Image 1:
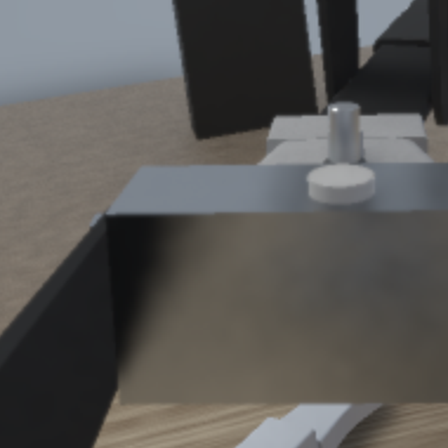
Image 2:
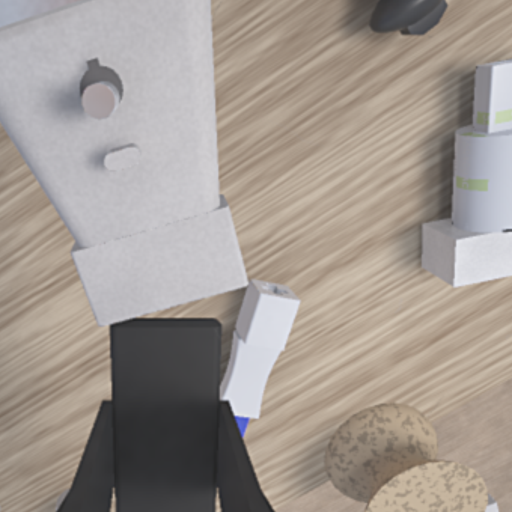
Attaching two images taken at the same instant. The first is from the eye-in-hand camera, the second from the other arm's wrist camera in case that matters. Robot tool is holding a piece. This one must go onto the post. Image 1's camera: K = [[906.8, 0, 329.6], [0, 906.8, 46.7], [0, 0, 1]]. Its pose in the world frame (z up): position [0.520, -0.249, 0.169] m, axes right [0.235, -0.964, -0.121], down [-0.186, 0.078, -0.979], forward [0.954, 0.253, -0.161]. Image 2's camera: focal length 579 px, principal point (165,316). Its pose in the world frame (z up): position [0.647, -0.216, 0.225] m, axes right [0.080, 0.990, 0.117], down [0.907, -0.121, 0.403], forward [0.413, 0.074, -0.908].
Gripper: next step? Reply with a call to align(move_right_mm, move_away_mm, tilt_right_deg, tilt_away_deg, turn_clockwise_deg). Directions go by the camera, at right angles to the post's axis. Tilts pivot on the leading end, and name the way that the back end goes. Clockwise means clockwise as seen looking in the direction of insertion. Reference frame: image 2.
align(-1.2, 0.0, 16, 6, 0)
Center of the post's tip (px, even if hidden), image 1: (360,132)
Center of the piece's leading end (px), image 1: (348,141)
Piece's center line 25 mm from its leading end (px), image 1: (346,184)
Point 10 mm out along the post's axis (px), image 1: (346,152)
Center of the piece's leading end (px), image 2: (172,296)
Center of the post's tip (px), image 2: (165,319)
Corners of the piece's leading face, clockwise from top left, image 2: (102,306), (241,266), (249,286), (97,328)
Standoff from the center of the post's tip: 5 mm
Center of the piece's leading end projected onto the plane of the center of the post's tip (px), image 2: (171,319)
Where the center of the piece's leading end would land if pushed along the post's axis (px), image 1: (354,132)
